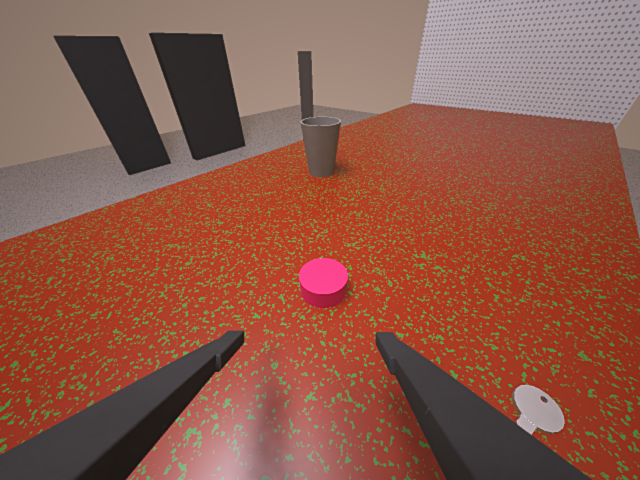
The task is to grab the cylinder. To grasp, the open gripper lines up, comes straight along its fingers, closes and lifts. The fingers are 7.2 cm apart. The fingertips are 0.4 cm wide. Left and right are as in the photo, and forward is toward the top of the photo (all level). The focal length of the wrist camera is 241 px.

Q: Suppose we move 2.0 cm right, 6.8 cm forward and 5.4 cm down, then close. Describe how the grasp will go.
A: A finger catches its edge, and pushes it aside.

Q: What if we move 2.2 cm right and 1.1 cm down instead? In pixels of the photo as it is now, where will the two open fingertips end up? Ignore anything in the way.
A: (286, 346) and (411, 347)

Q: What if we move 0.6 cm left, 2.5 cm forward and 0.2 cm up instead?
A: (243, 297) and (358, 298)

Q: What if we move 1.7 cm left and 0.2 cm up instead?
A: (213, 335) and (344, 336)

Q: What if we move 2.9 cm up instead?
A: (231, 304) and (382, 305)

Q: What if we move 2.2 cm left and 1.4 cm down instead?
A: (212, 349) and (334, 351)

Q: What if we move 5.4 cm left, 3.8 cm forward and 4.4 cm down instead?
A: (200, 323) and (290, 323)

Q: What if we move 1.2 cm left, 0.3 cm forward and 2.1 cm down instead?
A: (233, 350) and (350, 352)
